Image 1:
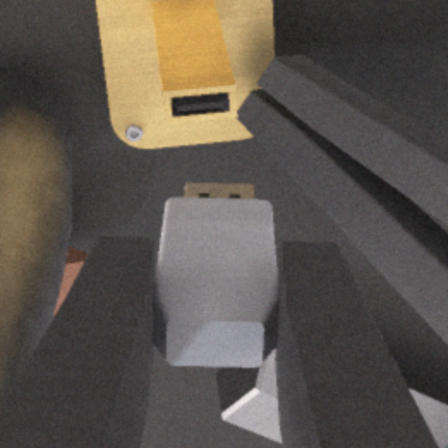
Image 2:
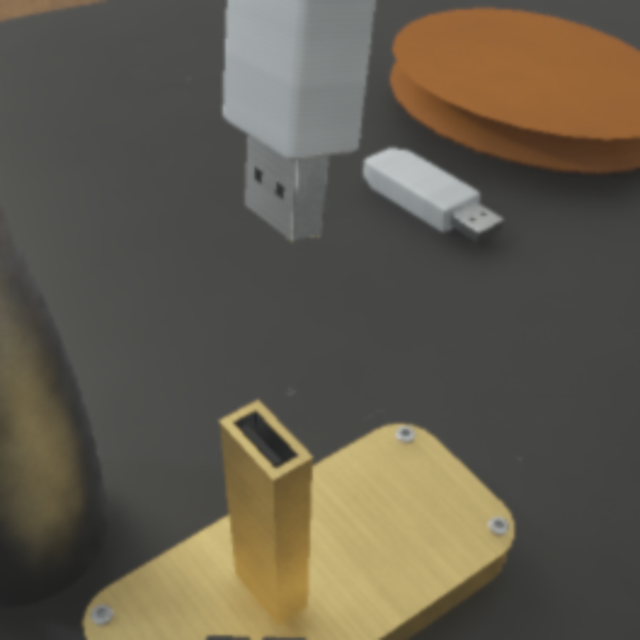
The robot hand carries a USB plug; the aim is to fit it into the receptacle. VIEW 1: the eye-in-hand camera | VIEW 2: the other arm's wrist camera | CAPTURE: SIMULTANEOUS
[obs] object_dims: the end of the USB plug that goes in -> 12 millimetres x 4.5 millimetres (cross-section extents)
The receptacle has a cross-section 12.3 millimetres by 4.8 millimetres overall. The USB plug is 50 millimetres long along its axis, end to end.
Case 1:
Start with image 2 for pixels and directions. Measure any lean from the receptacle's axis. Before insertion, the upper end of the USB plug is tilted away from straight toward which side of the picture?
Right
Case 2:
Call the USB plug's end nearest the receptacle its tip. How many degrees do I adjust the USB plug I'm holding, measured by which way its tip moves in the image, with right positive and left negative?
4.2°
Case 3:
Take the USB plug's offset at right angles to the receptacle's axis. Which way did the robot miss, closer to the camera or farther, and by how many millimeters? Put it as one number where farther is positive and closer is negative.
+2.1 mm
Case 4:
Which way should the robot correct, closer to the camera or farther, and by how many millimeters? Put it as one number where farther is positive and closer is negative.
-2.1 mm
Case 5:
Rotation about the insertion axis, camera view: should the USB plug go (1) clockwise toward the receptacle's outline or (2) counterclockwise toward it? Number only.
2
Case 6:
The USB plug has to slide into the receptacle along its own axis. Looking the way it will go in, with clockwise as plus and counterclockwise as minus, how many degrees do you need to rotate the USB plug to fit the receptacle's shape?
-5.3°
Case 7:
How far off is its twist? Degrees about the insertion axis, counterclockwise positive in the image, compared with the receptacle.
-5.3
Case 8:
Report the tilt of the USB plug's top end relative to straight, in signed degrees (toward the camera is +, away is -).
-9.9°
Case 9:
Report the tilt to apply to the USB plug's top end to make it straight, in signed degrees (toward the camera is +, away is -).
+9.9°
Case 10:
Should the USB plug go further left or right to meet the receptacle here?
left
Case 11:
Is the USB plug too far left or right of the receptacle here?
right
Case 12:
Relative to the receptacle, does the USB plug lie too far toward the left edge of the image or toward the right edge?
It lies too far toward the right edge.
